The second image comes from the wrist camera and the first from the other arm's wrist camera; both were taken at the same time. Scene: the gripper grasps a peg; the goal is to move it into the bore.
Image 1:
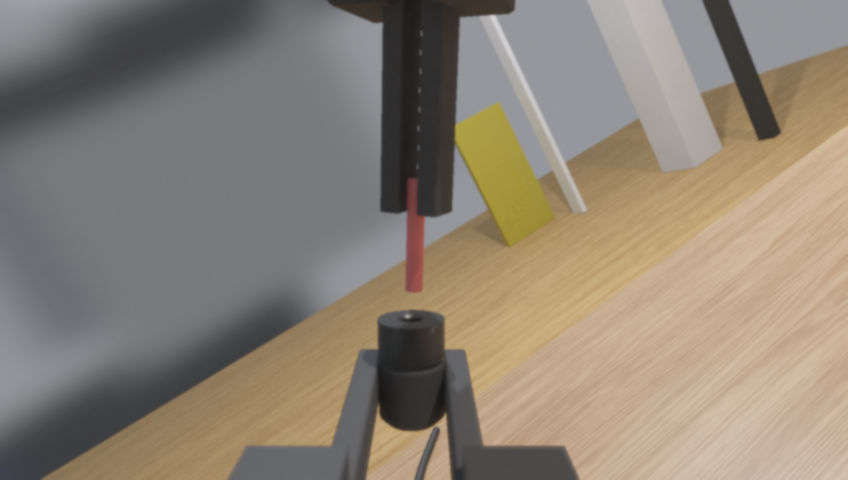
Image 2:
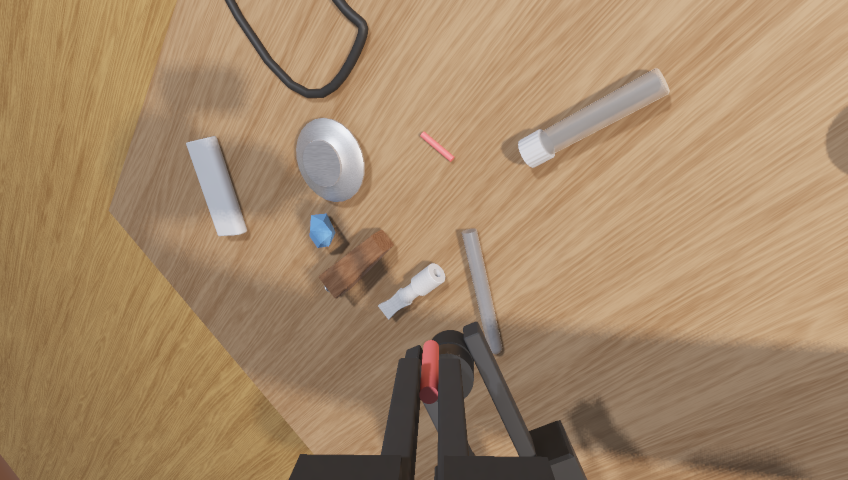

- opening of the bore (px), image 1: (411, 318)
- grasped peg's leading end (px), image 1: (413, 290)
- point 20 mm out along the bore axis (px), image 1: (409, 230)
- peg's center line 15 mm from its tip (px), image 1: (415, 230)
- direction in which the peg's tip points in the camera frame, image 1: [-0.03, 0.98, 0.20]
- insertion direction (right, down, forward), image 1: [0.01, 0.99, 0.12]
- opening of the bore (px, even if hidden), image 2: (447, 379)
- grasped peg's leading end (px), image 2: (431, 347)
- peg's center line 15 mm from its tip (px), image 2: (430, 371)
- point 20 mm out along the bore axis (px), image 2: (442, 411)
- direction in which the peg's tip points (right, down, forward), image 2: [0.03, -0.19, 0.98]
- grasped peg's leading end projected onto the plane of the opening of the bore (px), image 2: (432, 342)
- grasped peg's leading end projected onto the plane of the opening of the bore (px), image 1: (414, 305)

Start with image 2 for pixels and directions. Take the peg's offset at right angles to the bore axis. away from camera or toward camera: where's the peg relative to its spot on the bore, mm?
toward camera, 10 mm

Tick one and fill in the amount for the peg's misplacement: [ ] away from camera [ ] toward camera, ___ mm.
Toward camera, 10 mm

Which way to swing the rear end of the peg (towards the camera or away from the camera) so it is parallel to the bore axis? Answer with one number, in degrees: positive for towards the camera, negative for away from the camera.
2
